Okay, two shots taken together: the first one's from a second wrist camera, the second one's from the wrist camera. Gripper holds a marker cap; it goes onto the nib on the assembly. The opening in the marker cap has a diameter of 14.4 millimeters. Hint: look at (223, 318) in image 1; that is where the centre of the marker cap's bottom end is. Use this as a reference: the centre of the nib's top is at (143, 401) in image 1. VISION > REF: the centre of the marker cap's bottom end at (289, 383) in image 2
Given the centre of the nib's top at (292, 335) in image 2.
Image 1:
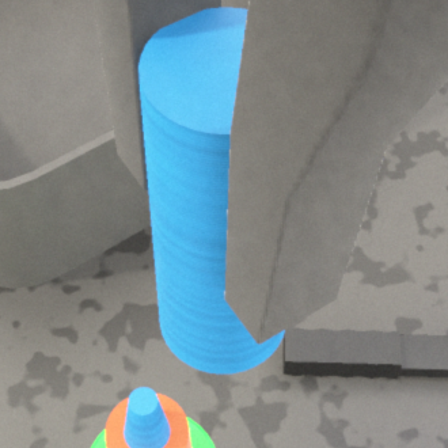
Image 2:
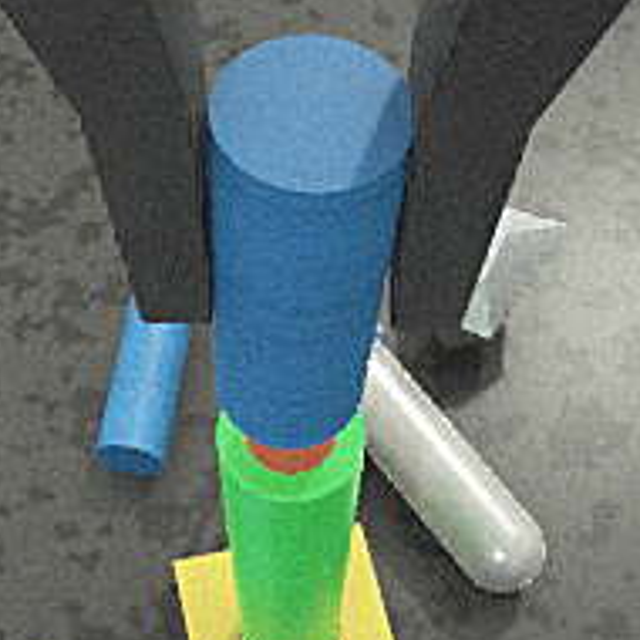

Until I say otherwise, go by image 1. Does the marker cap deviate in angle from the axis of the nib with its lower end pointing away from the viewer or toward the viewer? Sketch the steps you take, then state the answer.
If it were straight, the marker cap would be seen about 28° from end-on
It's seen about 30° from end-on
Its upper end leans 30 - 28 = 2° away from the viewer, so its lower end points toward the viewer
Final answer: Toward
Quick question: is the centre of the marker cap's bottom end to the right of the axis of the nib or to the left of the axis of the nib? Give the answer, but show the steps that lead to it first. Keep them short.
Lower end at (223, 318), nib at (143, 401)
Gap along the axis ≈ 10.9 mm
Pushed straight on, it lands at (221, 355)
Its miss has a component of 80.7 px to the right
Scale that way ≈ 7.35 px/mm
Offset = 80.7 / 7.35 = 11.0 mm
Final answer: Right
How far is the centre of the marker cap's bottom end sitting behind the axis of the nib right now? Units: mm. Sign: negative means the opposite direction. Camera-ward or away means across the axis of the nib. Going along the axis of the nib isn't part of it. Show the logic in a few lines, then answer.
Image 1: lower end at (223, 318), nib at (143, 401)
Image 2: lower end at (289, 383), nib at (292, 335)
Let g be the gap along the axis, d the offset away from image 1's camera, and s the offset to the right in image 1
s ≈ 11.0 mm
In image 1 it looks 9.0 mm out along the axis: 0.4 g + 0.91 d - 0.09 s = 9.0
In image 2 it looks -5.3 mm out along the axis: 0.51 g - 0.43 d - 0.74 s = -5.3
Solving: g = 10.8 mm, d = 6.2 mm
Final answer: 6.2
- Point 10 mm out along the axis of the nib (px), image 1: (139, 369)
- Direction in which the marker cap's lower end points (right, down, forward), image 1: [0.00, 0.61, 0.80]
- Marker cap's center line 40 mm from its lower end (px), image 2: (308, 158)
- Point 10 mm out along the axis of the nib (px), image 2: (292, 291)
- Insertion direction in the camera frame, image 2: [-0.01, 0.57, 0.82]
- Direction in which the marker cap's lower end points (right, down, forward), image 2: [-0.04, 0.56, 0.83]
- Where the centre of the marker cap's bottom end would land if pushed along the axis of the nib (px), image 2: (289, 426)
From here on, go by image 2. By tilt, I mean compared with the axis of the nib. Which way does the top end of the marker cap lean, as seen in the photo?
Right
